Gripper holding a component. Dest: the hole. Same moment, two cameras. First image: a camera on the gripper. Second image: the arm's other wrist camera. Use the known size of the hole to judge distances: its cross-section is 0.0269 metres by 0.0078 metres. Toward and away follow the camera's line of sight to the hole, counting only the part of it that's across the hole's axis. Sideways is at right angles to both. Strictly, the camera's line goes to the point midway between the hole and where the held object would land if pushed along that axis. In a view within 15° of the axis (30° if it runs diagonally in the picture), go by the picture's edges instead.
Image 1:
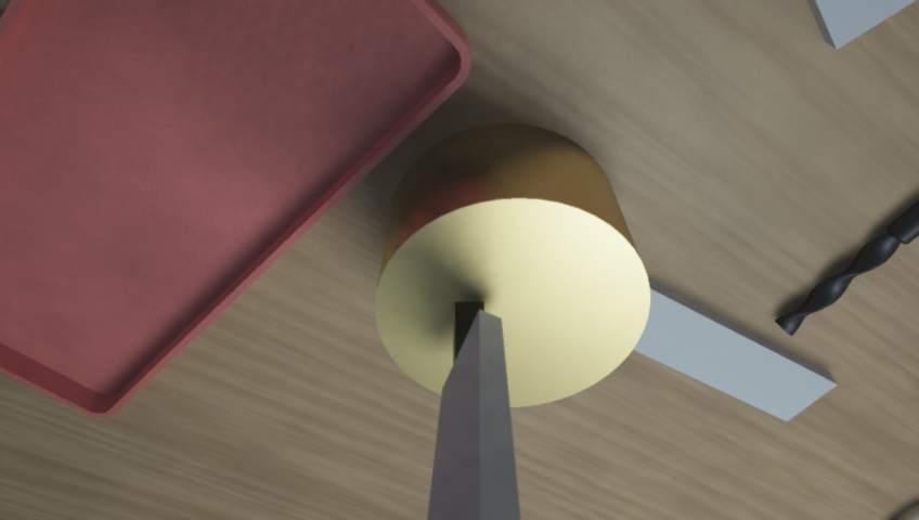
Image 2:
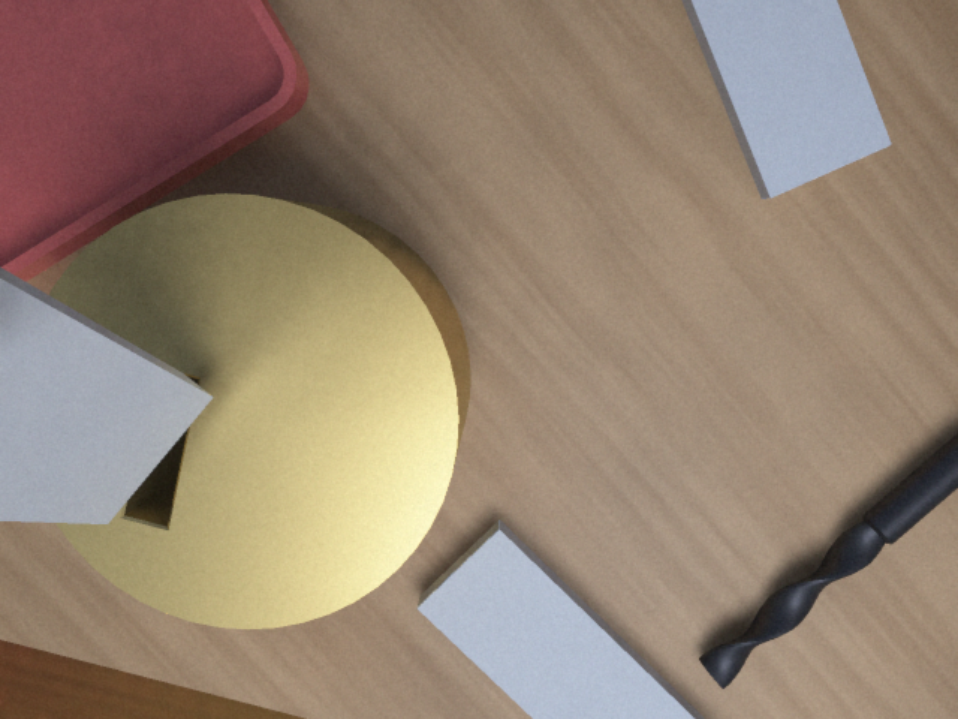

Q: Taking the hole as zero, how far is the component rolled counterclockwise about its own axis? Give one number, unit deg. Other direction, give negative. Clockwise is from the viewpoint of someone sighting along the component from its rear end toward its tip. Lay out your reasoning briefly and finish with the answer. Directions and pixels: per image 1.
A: Across its tip, its midline runs from (460, 349) to (482, 358)
Matched to the hole, that would run from (459, 353) to (483, 354)
So it's rolled about 23° clockwise
Final answer: -23
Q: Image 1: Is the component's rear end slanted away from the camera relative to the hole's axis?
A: no
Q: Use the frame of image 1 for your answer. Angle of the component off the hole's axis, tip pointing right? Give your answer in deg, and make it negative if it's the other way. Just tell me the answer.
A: 1
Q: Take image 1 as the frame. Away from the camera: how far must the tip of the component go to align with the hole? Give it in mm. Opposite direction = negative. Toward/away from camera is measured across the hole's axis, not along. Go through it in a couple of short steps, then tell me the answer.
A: Image 1: tip at (471, 353), hole at (468, 339)
Image 2: tip at (146, 447), hole at (159, 448)
Let g be the gap along the axis, d the offset away from image 1's camera, and s the offset to the right in image 1
s ≈ 0.8 mm
In image 1 it looks 4.0 mm out along the axis: 0.69 g + 0.73 d = 4.0
In image 2 it looks -1.2 mm across the axis (down is positive): 0.72 d + 0.69 s = -1.2
Solving: g = 8.4 mm, d = -2.4 mm
Final answer: 2.4
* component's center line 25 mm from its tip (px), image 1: (470, 400)
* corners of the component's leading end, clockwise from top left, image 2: (183, 373), (213, 397), (108, 524), (77, 499)
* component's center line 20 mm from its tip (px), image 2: (96, 433)
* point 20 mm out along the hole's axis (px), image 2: (106, 481)
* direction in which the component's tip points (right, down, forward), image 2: [-0.02, 0.20, 0.98]
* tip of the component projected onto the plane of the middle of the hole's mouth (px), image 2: (166, 435)
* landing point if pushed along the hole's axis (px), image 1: (470, 332)
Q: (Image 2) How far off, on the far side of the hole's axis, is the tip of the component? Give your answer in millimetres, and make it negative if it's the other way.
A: -2.3
